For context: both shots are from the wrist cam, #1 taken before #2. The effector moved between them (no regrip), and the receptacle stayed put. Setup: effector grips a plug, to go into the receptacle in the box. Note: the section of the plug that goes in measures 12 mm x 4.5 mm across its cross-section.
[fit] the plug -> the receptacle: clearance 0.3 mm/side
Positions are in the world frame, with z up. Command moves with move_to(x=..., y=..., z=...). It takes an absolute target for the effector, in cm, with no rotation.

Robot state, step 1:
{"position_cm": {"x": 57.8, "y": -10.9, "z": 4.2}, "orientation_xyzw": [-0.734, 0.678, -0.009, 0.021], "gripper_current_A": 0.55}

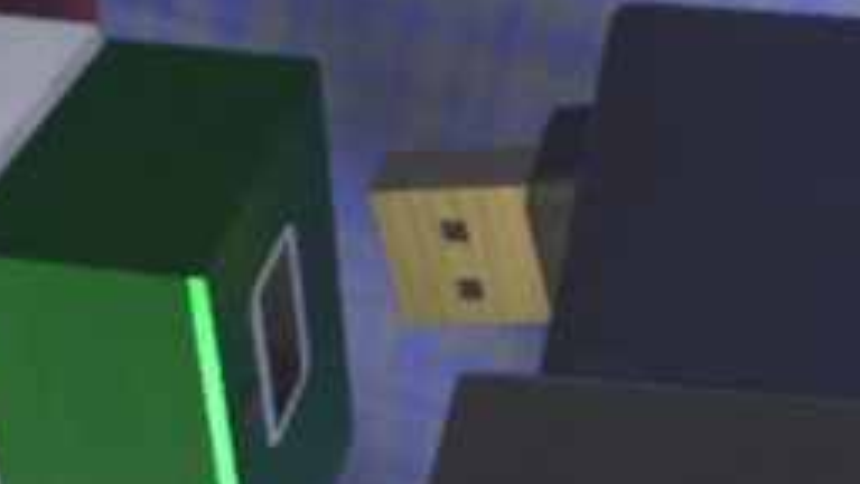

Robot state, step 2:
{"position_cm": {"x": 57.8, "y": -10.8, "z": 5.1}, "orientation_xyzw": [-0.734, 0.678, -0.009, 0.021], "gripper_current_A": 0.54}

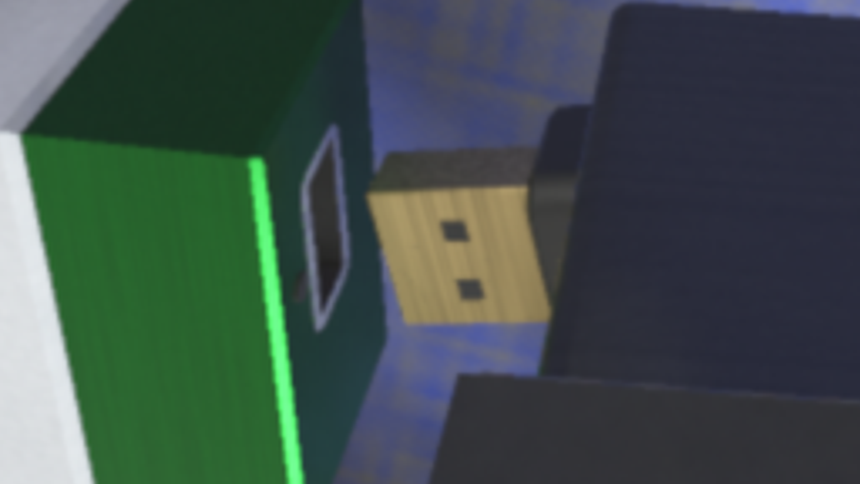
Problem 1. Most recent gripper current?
0.54 A
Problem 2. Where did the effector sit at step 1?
{"x": 57.8, "y": -10.9, "z": 4.2}
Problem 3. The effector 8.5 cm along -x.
move_to(x=49.3, y=-10.8, z=5.1)
